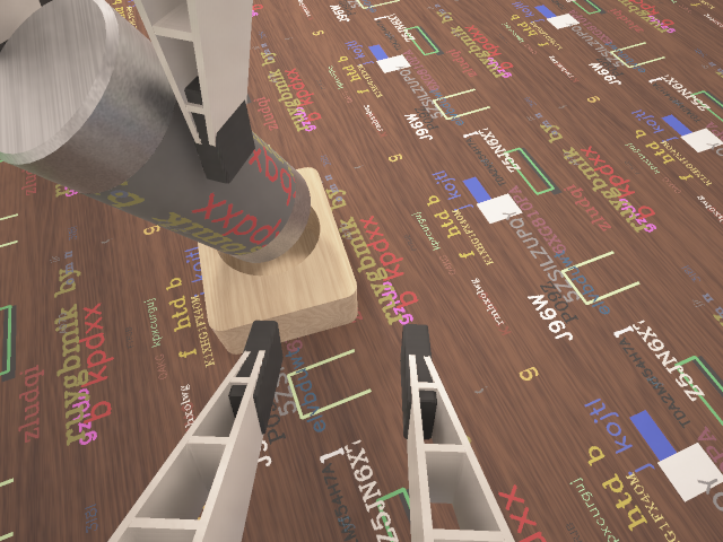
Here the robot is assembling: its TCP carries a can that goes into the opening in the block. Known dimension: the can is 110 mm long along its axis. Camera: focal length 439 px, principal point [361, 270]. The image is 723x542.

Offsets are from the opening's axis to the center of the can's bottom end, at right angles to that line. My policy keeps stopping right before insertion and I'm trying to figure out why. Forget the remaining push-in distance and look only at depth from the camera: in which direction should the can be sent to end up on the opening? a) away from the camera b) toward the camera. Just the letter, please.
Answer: b
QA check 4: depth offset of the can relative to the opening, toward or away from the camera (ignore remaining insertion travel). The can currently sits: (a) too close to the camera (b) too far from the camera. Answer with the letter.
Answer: b
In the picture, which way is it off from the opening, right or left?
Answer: right
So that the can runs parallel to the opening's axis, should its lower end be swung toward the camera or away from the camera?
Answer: toward
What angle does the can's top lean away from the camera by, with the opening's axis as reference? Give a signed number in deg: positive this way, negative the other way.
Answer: -9
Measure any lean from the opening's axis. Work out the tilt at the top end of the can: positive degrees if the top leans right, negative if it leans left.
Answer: -25°
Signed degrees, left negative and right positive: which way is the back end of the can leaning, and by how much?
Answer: -25°
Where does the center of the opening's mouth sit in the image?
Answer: [267, 230]
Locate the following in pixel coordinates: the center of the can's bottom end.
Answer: [265, 213]
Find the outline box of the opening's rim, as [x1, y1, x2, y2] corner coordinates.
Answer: [214, 191, 319, 275]
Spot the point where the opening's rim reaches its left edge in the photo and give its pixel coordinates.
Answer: [215, 245]
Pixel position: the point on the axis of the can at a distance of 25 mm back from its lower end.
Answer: [234, 193]
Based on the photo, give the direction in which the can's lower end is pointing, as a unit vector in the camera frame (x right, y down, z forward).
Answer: [0.36, 0.23, 0.91]
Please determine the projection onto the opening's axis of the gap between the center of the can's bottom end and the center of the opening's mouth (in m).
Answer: 0.0110
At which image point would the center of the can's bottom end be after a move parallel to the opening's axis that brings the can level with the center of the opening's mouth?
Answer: [269, 226]
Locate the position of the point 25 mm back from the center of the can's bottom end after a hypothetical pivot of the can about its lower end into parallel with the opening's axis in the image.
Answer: [255, 177]
